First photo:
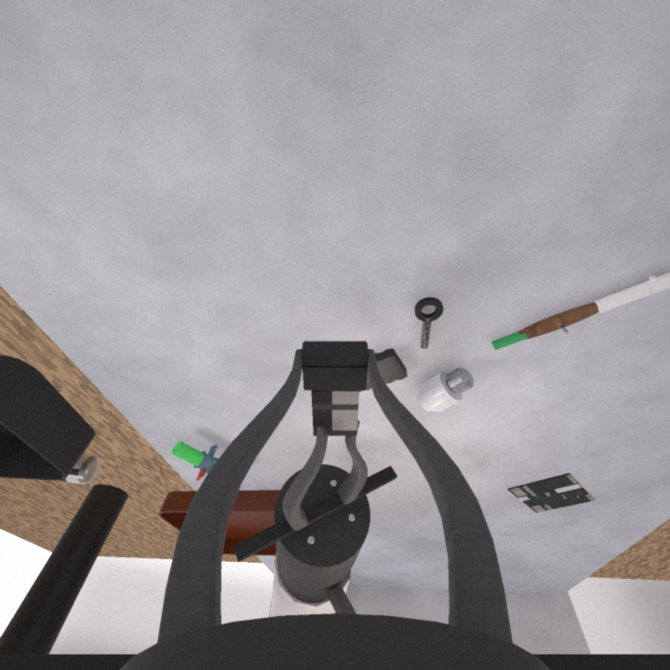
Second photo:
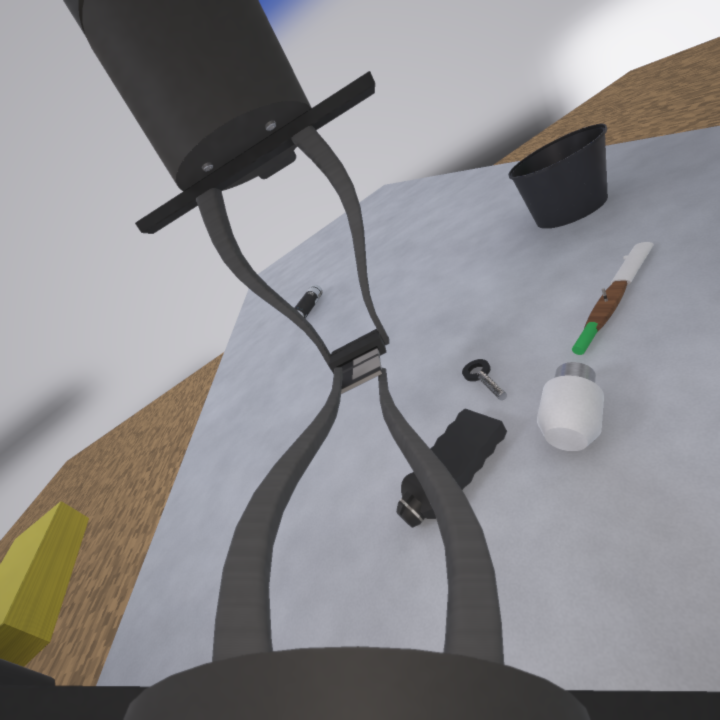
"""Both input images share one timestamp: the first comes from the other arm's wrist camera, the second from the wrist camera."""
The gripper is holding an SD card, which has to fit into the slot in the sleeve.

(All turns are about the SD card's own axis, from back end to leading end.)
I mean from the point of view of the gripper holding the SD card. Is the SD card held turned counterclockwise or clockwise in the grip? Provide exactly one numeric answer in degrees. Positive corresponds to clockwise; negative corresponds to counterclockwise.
-29
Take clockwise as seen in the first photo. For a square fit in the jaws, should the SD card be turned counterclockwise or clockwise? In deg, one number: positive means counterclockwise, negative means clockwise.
29
